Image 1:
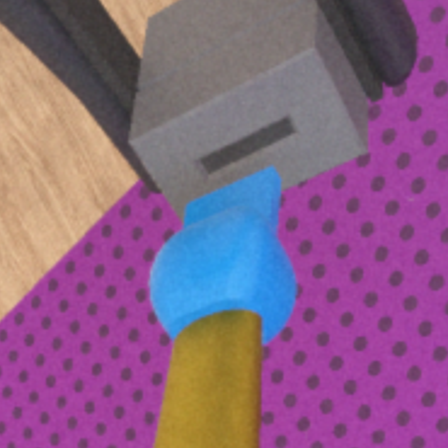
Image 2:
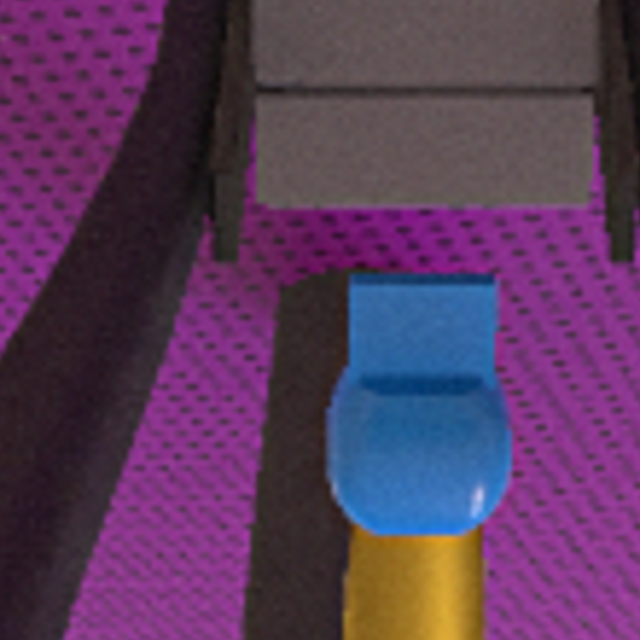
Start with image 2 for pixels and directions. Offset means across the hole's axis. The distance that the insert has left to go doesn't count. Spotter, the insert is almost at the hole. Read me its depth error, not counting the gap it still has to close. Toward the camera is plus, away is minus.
+1.9 mm

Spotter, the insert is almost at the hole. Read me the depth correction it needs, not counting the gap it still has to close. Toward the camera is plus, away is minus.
-1.9 mm

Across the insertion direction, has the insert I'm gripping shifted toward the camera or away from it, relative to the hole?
It has shifted toward the camera.
